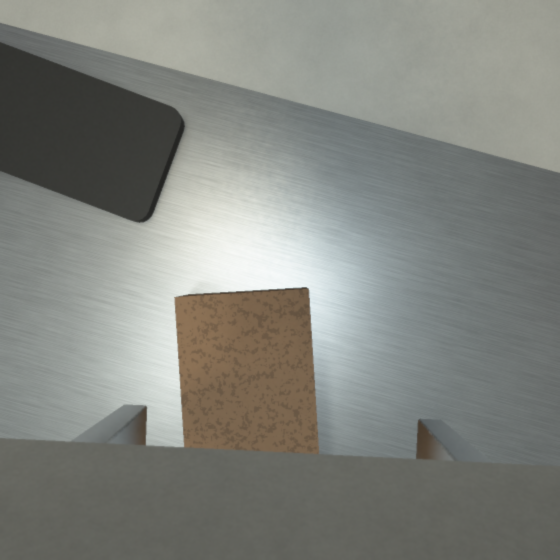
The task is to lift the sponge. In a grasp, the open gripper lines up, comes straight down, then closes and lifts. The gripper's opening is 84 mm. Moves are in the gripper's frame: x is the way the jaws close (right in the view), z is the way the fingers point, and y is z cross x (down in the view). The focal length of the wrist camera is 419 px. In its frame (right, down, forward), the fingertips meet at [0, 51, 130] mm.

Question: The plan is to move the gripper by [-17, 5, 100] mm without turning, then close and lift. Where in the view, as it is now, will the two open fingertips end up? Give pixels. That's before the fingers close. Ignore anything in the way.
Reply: [176, 373] and [328, 380]

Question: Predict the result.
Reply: It's held firmly, and lifts cleanly.

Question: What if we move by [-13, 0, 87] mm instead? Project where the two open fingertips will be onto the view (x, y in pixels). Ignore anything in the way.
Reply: [177, 370] and [338, 377]

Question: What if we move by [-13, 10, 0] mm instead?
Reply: [103, 467] and [372, 481]

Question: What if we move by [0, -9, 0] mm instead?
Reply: [147, 407] and [417, 420]

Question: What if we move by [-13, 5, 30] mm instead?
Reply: [138, 418] and [357, 429]

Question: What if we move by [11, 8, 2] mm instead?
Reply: [181, 462] and [448, 475]

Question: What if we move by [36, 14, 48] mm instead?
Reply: [266, 429] and [464, 439]

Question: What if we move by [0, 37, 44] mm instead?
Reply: [178, 483] and [379, 494]
